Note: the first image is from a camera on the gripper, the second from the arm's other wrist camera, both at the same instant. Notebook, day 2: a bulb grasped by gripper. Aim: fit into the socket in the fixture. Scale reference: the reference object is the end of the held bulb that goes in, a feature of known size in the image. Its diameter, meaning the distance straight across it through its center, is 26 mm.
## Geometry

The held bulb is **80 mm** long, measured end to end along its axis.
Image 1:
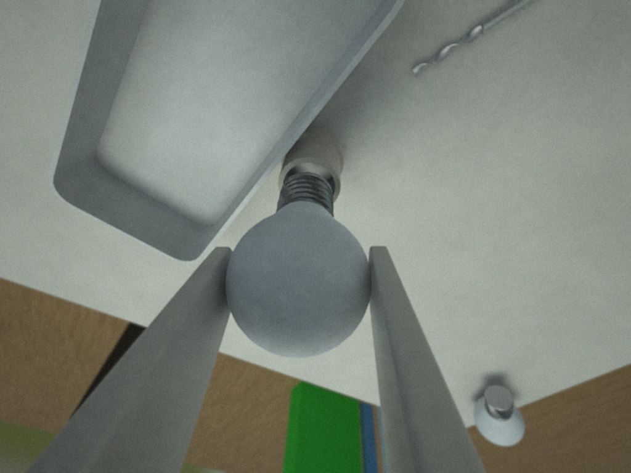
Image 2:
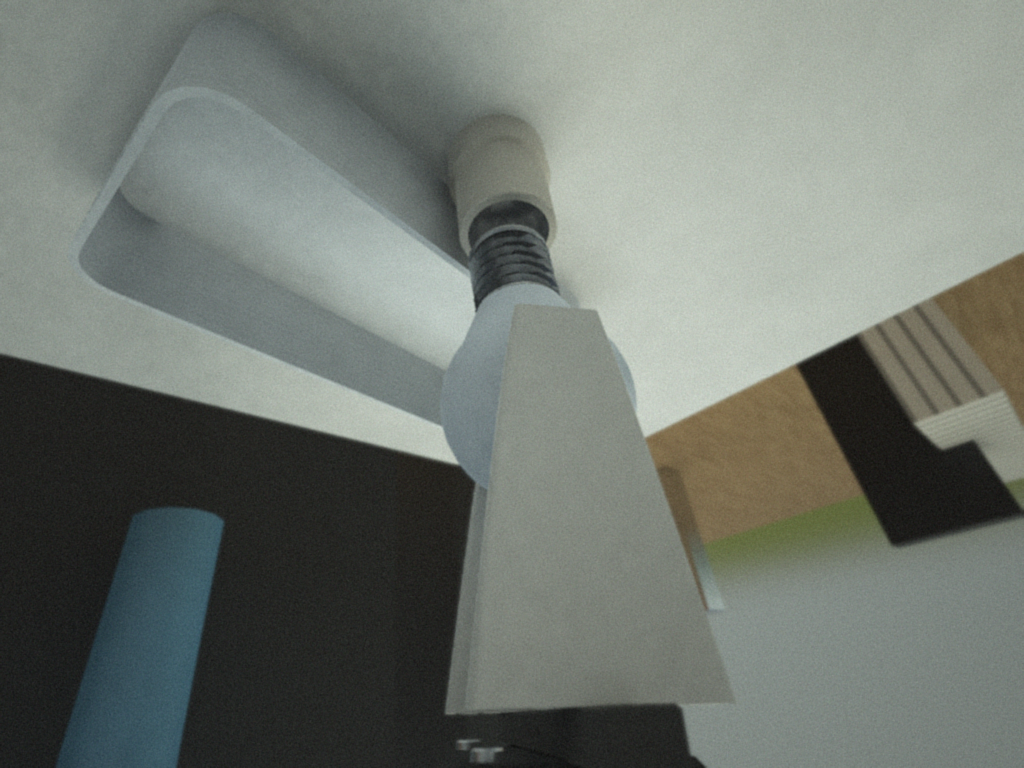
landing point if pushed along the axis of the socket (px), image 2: (505, 235)
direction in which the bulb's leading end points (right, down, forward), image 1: [0.04, -0.63, 0.78]
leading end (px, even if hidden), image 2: (508, 255)
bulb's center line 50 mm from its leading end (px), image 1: (300, 268)
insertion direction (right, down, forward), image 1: [0.06, -0.62, 0.79]
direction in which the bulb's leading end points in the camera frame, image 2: [-0.13, -0.81, 0.57]
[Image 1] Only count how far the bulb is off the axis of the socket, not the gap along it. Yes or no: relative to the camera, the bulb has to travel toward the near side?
No
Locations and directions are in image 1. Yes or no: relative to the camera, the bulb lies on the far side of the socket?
No
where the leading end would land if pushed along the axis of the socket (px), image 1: (308, 185)
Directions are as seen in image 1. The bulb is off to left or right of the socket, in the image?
Left
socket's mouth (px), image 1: (309, 187)
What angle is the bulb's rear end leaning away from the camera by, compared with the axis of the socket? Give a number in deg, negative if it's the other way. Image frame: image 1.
1
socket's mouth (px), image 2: (508, 234)
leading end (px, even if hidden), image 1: (306, 194)
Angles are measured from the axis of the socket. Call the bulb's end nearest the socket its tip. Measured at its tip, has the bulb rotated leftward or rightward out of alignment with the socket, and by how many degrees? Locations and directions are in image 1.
Leftward, 2°
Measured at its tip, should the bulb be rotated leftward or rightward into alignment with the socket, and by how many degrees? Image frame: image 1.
Rightward, 2°
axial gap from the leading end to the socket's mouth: 9.4 mm
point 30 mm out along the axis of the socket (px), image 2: (520, 303)
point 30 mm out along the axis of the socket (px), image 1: (304, 221)
